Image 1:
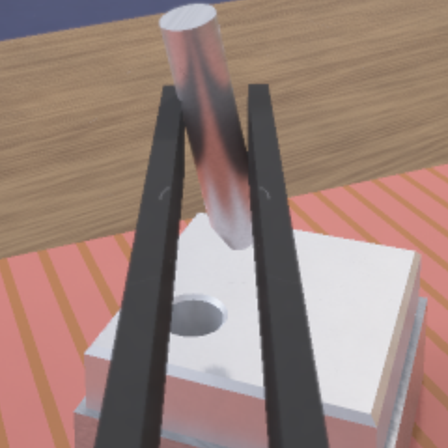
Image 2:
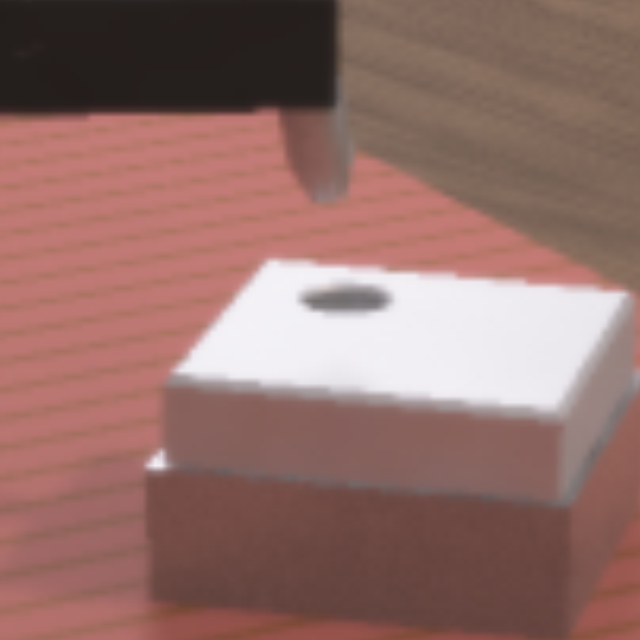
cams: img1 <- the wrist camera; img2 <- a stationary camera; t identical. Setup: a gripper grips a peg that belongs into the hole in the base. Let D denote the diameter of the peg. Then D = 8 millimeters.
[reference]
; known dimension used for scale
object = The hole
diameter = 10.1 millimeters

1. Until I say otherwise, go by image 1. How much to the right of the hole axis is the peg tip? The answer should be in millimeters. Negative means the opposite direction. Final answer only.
7.6
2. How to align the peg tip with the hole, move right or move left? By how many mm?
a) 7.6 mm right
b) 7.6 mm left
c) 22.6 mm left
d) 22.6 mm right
b
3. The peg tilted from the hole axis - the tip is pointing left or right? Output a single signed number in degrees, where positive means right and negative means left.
11.1
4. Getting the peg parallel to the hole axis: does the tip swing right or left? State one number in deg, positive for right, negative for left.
-11.1
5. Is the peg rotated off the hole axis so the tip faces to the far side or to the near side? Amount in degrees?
far side, 10.0°
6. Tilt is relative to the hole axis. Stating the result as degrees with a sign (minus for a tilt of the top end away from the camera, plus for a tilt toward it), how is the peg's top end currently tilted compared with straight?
+10.0°
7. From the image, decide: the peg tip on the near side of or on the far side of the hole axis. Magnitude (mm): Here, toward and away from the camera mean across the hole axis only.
near side, 3.0 mm
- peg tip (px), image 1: [240, 241]
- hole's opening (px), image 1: [192, 314]
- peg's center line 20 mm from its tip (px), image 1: [214, 132]
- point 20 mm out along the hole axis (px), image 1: [191, 200]
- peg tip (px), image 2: [329, 200]
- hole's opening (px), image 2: [345, 298]
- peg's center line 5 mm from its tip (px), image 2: [321, 158]
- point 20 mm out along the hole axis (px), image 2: [347, 136]
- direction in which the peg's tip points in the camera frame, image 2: [0.17, 0.97, 0.20]
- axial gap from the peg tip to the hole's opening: 14.6 mm
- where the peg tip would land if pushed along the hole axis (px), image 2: [328, 320]
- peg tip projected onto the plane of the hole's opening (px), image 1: [240, 325]
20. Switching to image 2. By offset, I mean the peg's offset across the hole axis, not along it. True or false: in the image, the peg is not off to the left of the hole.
False
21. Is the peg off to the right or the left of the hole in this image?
The left
